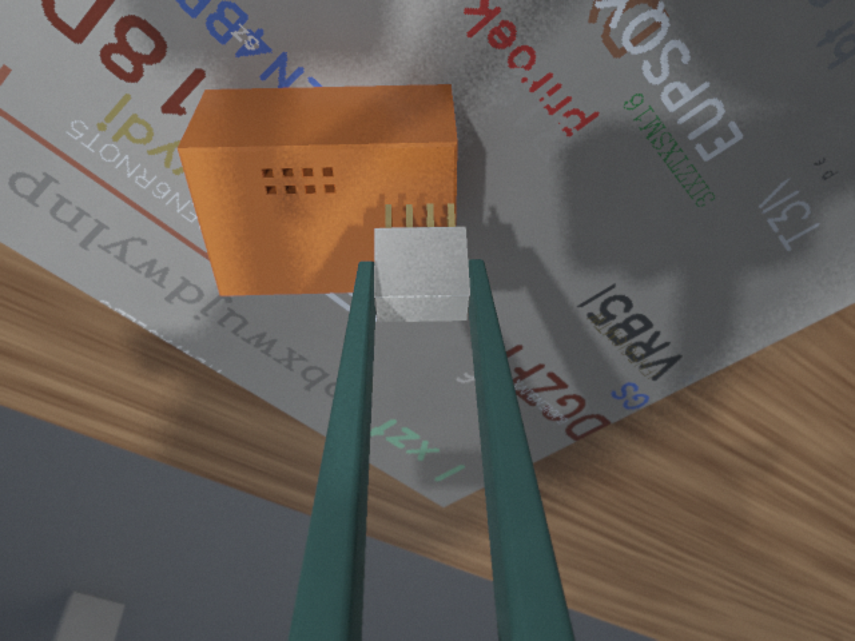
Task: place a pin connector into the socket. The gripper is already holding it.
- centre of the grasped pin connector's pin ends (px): (419, 212)
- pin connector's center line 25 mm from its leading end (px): (421, 297)
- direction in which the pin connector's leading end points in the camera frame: [-0.03, -0.86, 0.51]
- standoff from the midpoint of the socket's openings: 12.0 mm
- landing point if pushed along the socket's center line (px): (419, 186)
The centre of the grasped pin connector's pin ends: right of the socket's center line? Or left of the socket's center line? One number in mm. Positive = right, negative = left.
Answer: 30.9
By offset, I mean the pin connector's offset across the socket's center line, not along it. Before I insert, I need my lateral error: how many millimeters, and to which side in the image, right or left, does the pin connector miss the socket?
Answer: 30.9 mm, right
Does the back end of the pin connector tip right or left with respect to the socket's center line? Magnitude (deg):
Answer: right, 3°
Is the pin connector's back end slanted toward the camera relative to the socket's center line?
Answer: no
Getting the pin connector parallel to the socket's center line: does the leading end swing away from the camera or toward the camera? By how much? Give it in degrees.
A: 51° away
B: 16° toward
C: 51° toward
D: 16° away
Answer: D
